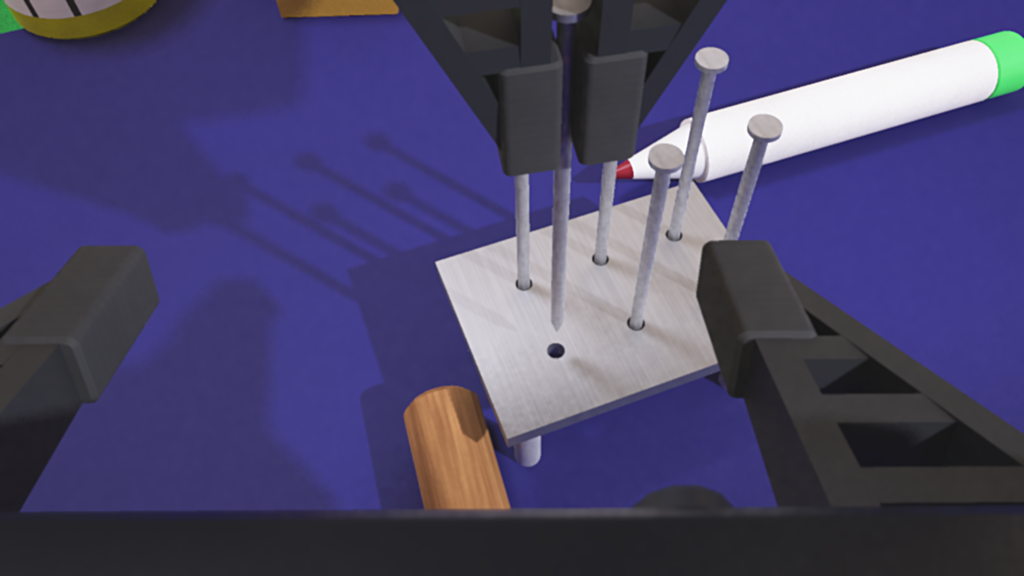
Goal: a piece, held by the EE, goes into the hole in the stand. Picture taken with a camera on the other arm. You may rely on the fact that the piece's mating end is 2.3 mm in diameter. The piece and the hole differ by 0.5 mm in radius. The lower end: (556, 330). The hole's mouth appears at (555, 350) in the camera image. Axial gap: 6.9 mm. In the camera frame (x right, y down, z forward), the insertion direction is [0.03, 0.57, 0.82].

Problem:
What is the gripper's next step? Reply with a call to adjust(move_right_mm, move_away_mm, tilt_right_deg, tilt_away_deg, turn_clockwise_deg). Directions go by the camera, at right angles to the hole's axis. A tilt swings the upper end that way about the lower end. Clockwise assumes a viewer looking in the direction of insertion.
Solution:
adjust(-0.1, 0.2, 0, 0, 0)
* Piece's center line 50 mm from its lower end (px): (564, 112)
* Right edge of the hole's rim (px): (565, 351)
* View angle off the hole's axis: 31 degrees
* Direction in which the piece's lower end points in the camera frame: [0.03, 0.58, 0.82]
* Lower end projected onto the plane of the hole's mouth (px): (556, 351)
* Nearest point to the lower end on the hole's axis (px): (556, 330)
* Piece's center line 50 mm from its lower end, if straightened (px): (564, 113)
